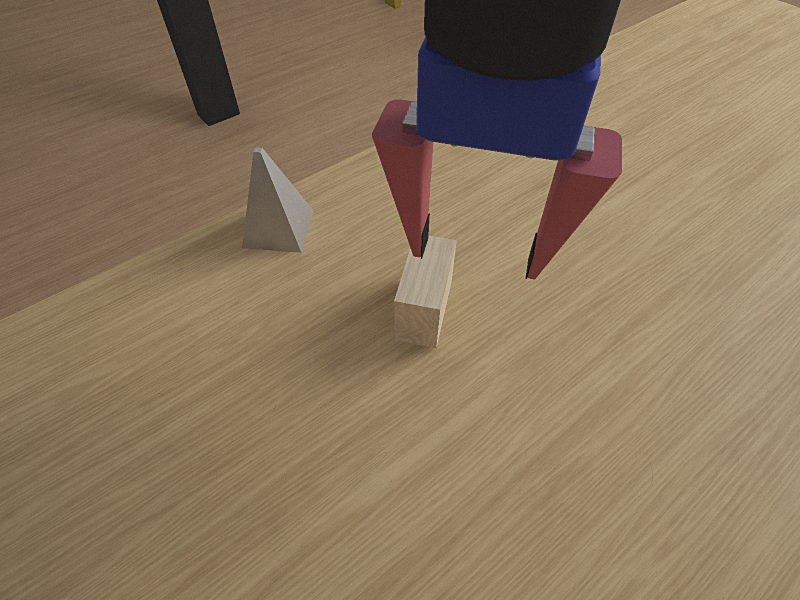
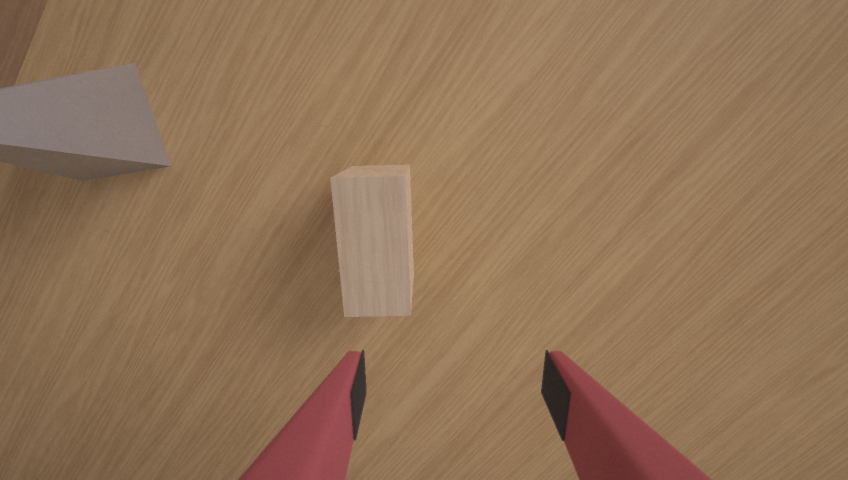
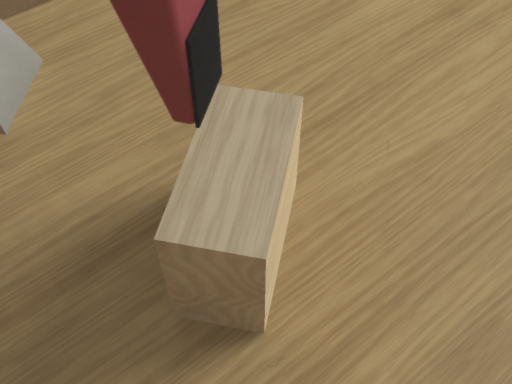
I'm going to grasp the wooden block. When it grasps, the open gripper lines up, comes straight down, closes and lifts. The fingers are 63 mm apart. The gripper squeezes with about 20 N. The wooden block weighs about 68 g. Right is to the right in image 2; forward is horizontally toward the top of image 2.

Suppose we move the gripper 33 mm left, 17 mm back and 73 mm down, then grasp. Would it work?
No
